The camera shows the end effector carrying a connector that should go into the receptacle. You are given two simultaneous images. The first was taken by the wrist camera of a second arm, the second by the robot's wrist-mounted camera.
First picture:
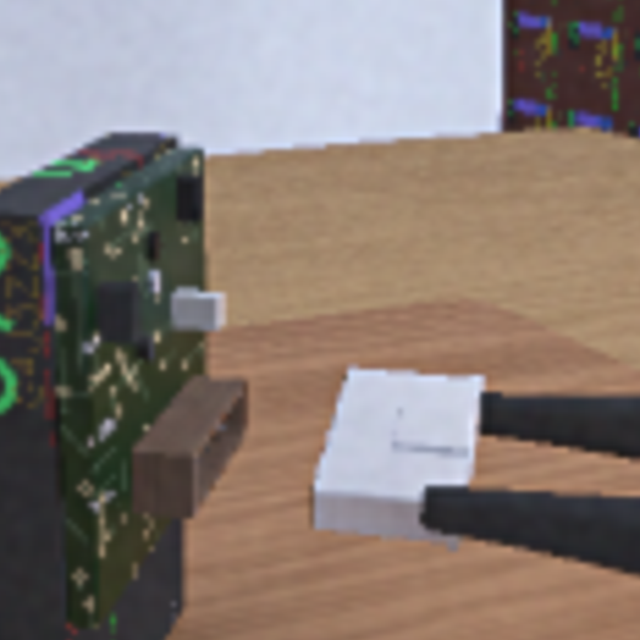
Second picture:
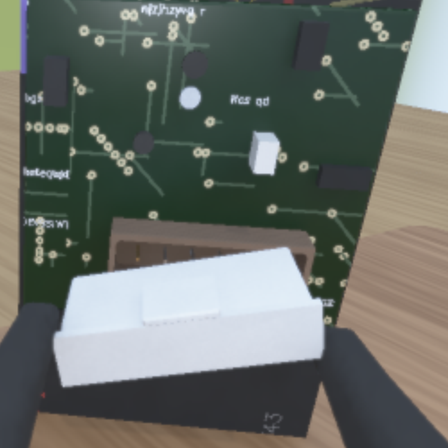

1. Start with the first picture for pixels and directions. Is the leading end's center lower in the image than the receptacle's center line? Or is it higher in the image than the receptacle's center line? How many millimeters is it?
Higher, 2.0 mm

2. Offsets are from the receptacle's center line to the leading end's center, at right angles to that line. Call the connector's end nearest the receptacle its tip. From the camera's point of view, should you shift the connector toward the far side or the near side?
The far side

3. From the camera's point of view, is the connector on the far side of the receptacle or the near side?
The near side

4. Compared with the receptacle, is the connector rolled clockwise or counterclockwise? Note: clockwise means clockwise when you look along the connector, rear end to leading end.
Counterclockwise

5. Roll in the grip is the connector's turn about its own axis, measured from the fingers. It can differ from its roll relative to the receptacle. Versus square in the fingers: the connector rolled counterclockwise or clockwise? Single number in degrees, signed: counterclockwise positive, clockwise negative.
14
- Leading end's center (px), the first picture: (331, 444)
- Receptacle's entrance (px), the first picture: (222, 445)
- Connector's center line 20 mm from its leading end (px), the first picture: (445, 455)
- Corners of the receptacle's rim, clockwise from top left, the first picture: (245, 387), (245, 432), (195, 510), (194, 460)
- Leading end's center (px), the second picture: (179, 283)
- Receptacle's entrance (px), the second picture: (208, 267)
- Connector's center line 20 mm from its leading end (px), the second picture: (184, 334)
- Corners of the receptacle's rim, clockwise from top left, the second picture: (116, 240), (308, 254), (298, 294), (113, 280)
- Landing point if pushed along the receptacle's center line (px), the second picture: (176, 242)
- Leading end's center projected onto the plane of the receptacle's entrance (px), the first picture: (212, 433)

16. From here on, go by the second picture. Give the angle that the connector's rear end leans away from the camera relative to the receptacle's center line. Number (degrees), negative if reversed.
0

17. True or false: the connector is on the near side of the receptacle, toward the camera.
True

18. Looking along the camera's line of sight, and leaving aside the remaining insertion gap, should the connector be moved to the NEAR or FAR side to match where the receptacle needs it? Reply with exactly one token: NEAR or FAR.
FAR
